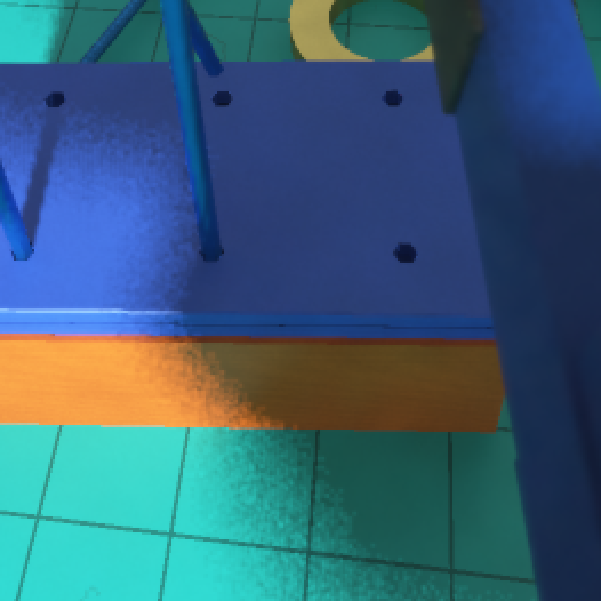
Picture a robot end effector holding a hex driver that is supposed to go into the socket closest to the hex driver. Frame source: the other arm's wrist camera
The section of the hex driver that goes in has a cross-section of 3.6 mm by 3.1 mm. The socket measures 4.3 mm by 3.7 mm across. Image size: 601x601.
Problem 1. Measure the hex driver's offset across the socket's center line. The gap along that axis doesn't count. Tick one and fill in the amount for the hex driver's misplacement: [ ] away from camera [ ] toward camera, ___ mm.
Toward camera, 3 mm

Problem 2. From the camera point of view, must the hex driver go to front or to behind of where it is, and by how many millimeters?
To behind, 3 mm

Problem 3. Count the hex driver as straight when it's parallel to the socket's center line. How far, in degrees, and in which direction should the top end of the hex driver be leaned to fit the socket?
14° to the right

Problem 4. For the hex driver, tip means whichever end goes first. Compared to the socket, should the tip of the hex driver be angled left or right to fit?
Left.
